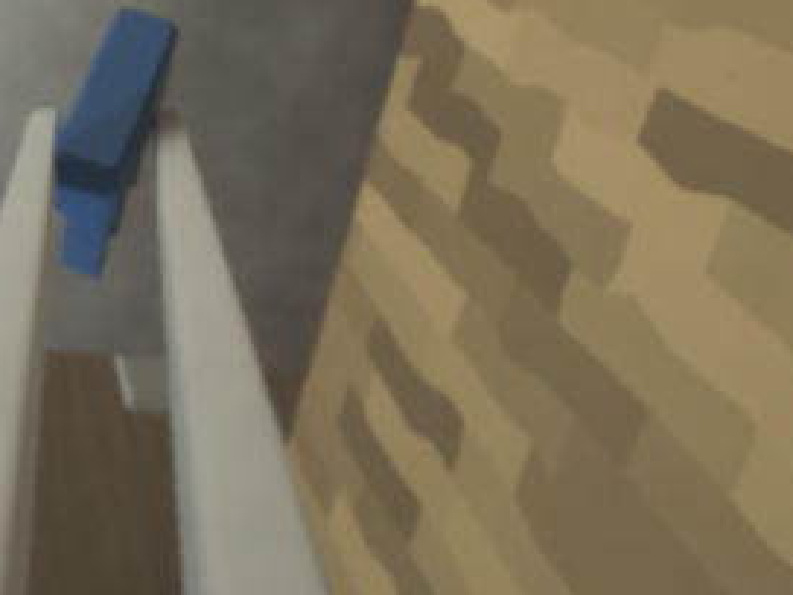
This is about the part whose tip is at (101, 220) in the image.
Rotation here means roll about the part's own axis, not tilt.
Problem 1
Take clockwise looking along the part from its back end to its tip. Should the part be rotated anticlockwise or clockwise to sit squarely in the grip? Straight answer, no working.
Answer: anticlockwise
